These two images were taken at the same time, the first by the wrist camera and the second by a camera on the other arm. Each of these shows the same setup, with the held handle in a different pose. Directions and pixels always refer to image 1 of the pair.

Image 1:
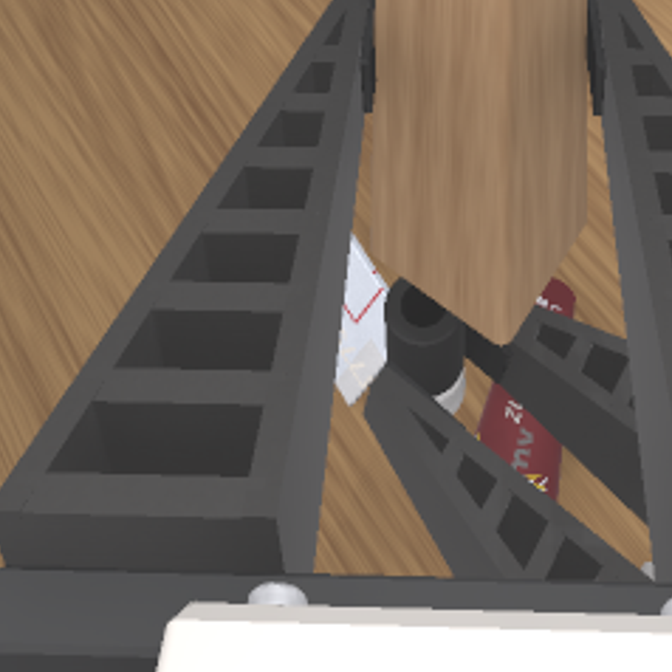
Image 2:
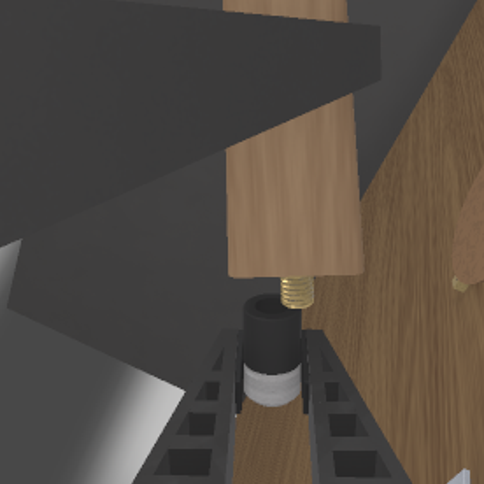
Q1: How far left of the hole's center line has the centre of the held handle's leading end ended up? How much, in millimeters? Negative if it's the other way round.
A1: -10.3
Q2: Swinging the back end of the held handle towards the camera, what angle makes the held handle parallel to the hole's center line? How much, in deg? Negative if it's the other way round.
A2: -4
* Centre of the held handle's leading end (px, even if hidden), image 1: (480, 281)
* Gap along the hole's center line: 5.3 mm

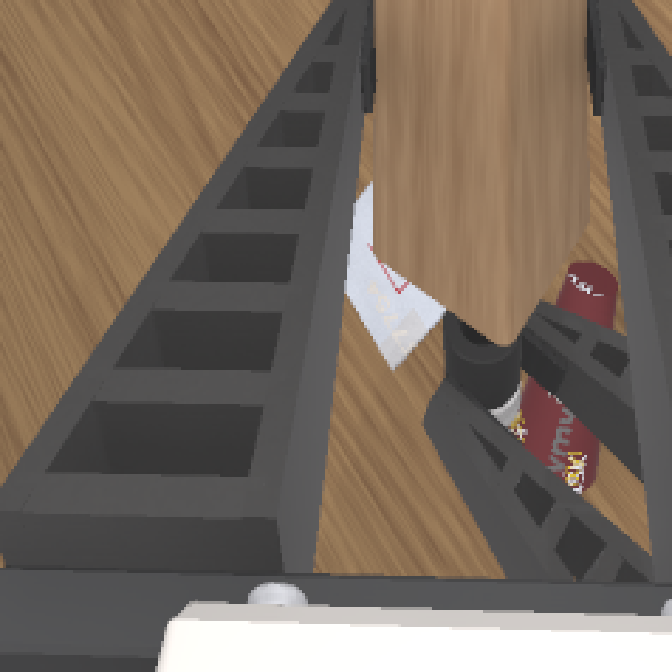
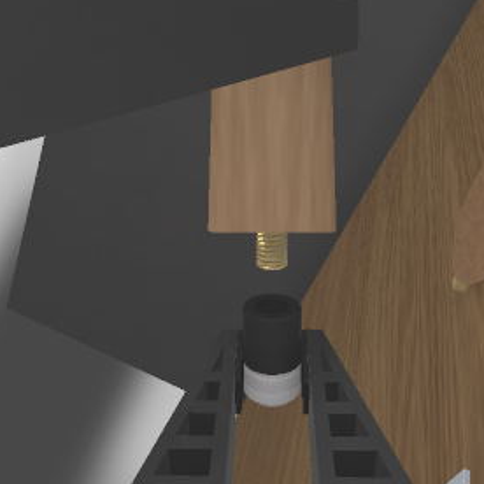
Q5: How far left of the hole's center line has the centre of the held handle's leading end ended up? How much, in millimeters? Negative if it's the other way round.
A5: 0.0
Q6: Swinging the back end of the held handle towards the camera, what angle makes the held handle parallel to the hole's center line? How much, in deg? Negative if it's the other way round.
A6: 0
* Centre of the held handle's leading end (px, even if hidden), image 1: (482, 282)
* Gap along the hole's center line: 11.0 mm

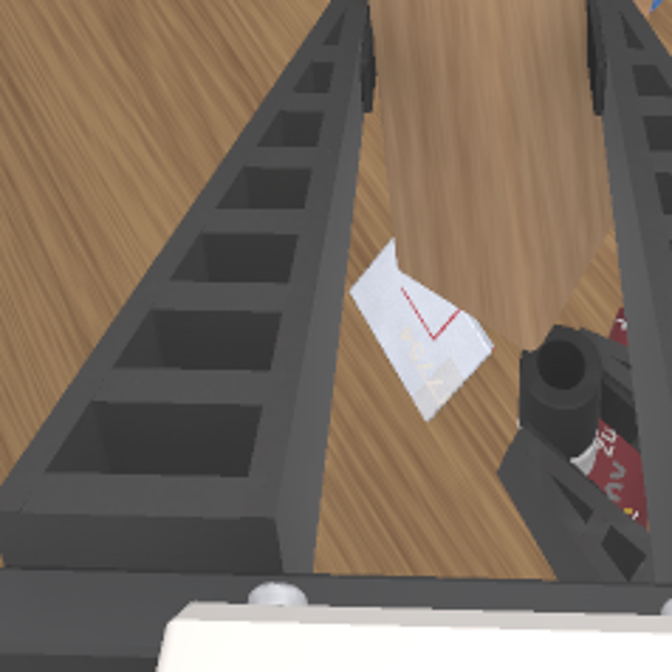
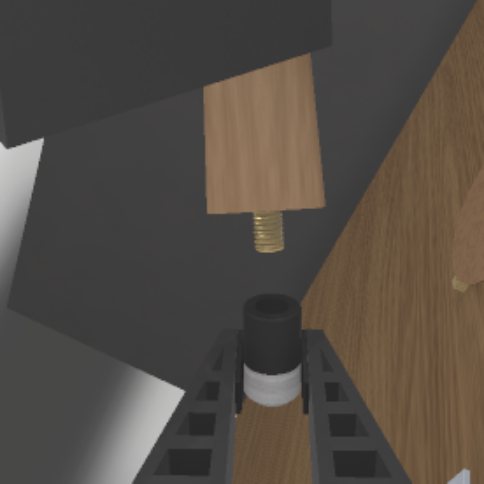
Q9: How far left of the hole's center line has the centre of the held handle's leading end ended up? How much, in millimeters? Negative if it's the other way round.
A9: 9.0
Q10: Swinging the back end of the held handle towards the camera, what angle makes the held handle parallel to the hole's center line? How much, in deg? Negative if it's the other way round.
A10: -1
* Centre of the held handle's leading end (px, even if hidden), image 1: (513, 291)
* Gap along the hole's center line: 11.3 mm
